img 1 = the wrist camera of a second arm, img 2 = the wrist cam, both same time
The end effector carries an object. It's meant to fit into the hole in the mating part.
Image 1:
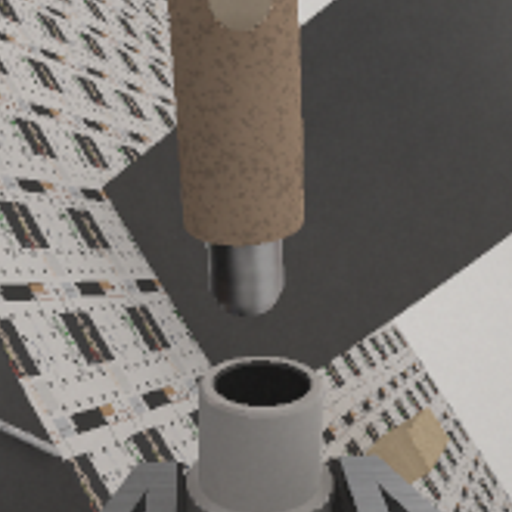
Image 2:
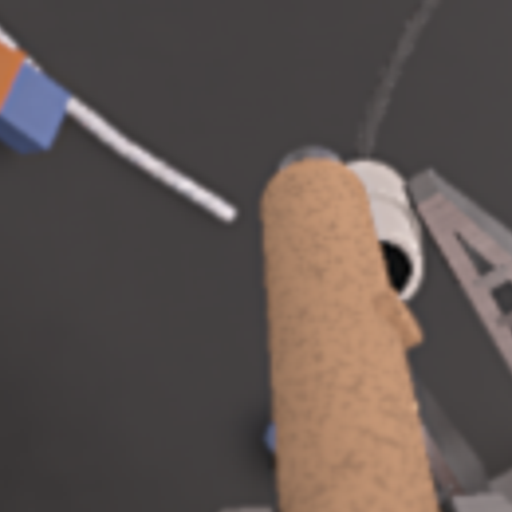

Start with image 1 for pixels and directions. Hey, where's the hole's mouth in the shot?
[262, 382]
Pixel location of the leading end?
[247, 302]
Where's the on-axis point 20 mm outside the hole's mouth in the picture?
[265, 181]
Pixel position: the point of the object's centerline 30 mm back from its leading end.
[235, 47]
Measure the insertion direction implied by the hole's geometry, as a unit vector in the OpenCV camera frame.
[0.02, 0.97, 0.25]
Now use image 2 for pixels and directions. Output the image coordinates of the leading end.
[309, 168]
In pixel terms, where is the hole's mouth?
[379, 271]
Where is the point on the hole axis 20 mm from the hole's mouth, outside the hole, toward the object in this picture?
[396, 341]
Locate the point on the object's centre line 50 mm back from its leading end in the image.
[344, 410]
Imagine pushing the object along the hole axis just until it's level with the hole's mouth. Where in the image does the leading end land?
[309, 166]
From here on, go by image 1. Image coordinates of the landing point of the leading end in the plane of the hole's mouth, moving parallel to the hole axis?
[247, 308]
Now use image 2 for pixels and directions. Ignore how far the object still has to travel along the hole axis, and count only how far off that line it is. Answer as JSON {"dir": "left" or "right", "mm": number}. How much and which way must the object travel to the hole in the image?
{"dir": "right", "mm": 6}
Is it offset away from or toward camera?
Toward
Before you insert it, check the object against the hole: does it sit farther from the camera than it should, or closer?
Closer
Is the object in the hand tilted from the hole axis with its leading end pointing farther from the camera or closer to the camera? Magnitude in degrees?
closer, 7 degrees
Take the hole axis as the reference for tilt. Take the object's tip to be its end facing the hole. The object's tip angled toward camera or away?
toward
